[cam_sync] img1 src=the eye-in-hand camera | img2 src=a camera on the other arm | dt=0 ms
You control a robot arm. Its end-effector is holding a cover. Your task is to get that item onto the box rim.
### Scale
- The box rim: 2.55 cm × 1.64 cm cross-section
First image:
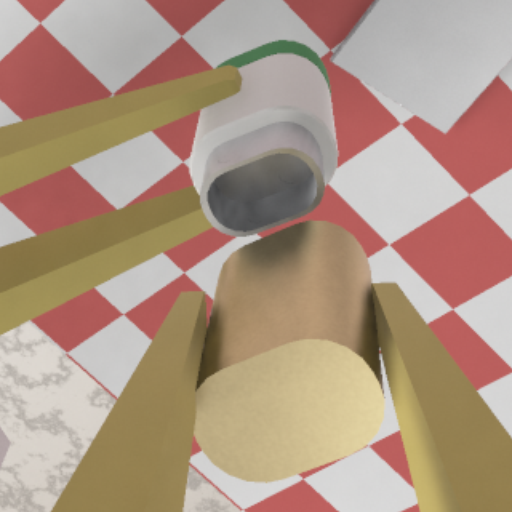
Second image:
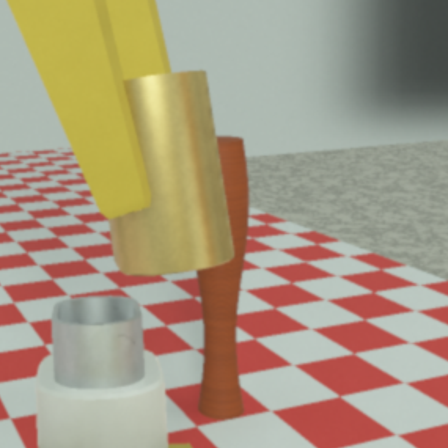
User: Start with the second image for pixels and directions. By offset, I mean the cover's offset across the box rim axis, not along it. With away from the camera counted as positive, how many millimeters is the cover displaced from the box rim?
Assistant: 1 mm
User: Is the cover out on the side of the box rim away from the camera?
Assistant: Yes
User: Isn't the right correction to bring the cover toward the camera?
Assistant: Yes
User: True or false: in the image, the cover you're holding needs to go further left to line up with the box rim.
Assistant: True
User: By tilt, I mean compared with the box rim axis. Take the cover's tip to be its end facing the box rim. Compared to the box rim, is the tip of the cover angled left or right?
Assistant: Right.
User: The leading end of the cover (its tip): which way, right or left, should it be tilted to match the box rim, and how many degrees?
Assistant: Left, 6°
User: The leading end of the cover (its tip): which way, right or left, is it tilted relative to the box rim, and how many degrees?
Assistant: Right, 6°
